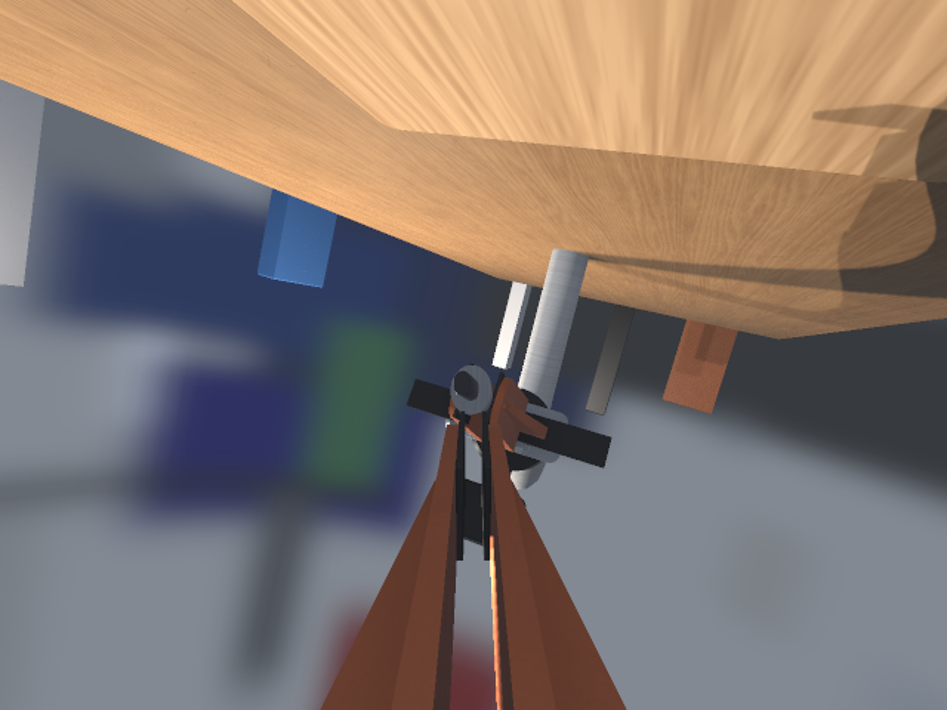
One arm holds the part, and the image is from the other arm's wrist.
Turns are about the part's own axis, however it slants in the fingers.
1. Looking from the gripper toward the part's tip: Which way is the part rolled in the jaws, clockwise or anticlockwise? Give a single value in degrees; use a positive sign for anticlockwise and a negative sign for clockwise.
-16

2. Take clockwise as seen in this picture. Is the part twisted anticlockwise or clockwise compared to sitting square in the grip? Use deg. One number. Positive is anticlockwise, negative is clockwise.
+16

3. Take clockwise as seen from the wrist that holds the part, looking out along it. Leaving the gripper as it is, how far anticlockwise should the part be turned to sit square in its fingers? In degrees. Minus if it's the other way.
+16
